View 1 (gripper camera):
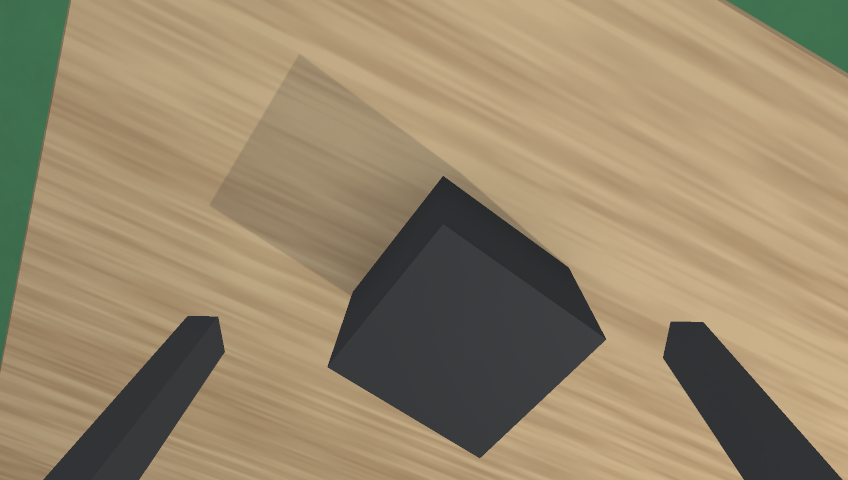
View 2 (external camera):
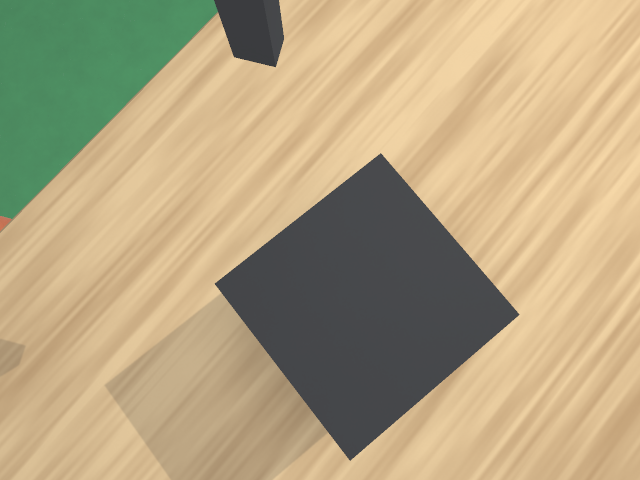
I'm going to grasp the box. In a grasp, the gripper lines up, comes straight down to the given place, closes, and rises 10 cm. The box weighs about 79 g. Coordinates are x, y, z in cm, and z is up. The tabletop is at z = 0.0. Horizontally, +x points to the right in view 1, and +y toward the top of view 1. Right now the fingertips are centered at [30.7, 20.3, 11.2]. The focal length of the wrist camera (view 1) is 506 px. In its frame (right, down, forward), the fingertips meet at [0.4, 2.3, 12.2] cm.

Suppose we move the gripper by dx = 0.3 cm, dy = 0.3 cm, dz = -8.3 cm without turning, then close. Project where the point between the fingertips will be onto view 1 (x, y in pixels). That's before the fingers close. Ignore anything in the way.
[450, 209]

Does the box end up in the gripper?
No.

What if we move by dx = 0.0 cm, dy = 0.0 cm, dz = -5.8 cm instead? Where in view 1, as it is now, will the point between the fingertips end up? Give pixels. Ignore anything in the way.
[441, 241]

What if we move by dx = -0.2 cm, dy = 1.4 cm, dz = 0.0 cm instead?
[430, 281]
